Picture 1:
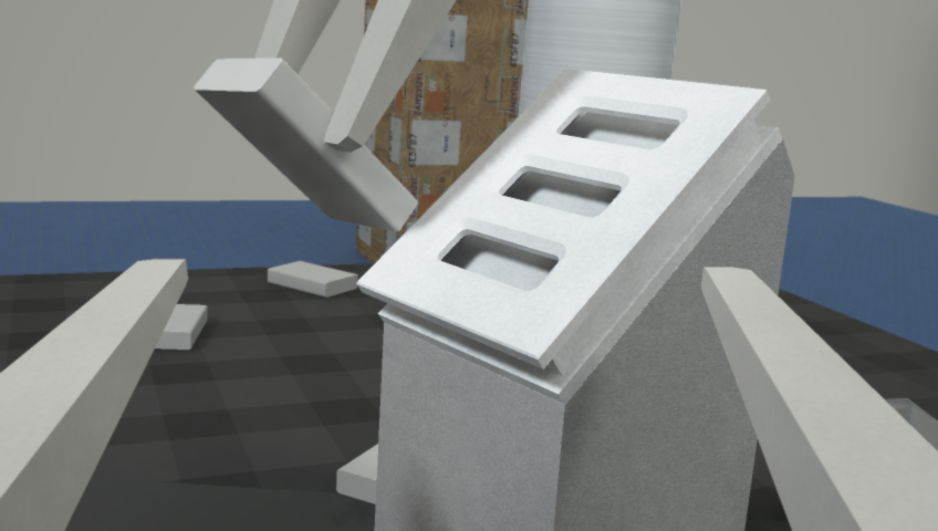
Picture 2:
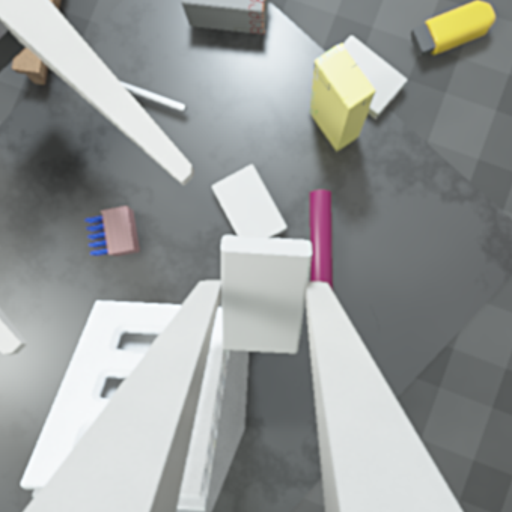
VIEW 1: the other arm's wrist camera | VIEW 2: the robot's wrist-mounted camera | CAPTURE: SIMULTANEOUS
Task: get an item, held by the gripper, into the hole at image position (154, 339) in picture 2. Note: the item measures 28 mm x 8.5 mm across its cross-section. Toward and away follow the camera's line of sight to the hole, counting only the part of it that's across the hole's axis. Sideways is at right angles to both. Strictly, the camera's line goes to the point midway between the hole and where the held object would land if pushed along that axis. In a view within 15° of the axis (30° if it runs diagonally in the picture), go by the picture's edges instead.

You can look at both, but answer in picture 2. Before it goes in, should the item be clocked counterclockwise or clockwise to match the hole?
clockwise
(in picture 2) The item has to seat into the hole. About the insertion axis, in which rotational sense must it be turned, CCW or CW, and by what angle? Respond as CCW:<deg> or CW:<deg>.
CW:3
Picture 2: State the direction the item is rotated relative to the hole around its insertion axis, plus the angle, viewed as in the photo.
counterclockwise, 3°
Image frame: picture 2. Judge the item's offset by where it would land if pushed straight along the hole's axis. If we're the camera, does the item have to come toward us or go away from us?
away from us
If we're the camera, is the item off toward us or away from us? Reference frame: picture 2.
toward us
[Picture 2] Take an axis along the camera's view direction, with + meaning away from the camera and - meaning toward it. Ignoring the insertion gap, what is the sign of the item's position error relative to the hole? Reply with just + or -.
-
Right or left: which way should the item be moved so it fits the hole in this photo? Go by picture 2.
left
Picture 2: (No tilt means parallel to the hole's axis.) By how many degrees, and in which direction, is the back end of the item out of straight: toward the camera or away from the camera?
8°, away from the camera
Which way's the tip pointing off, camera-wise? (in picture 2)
Toward the camera.
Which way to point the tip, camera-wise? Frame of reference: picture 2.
Away from the camera.
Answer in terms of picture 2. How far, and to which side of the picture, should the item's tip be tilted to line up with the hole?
6° to the right
